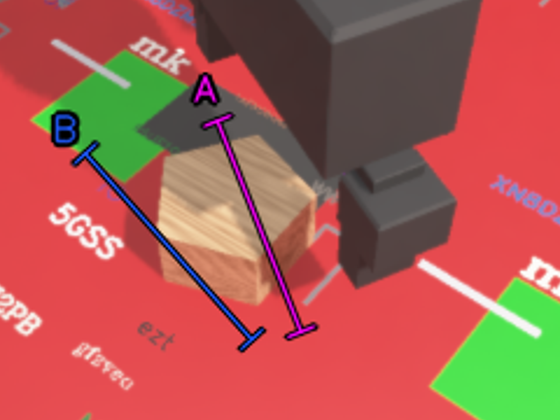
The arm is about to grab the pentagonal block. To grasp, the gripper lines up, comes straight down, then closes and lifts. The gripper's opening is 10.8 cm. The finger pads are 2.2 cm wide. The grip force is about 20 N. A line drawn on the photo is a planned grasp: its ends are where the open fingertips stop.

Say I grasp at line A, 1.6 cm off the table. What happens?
It's held firmly, and lifts cleanly.
